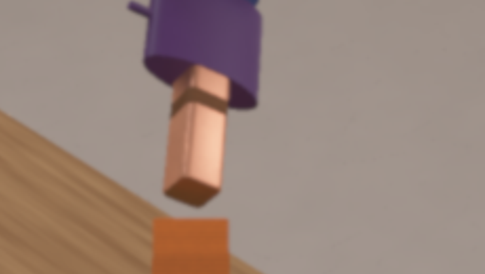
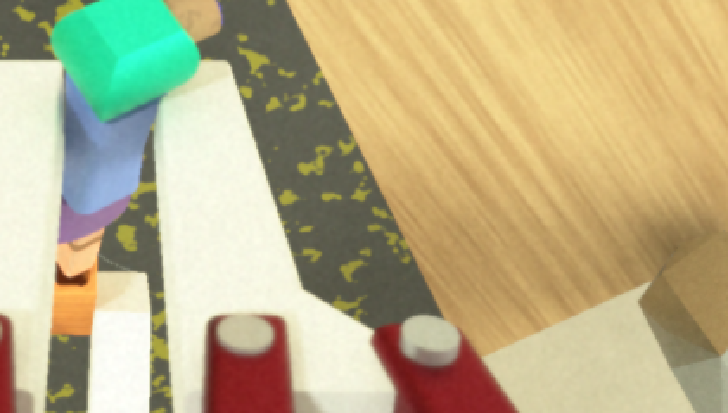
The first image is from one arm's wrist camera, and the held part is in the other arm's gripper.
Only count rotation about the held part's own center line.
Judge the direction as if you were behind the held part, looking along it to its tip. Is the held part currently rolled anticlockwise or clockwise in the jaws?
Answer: Anticlockwise
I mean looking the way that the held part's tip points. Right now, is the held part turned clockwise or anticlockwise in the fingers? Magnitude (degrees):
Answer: Anticlockwise, 32°
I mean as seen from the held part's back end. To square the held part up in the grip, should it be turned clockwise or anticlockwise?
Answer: Clockwise
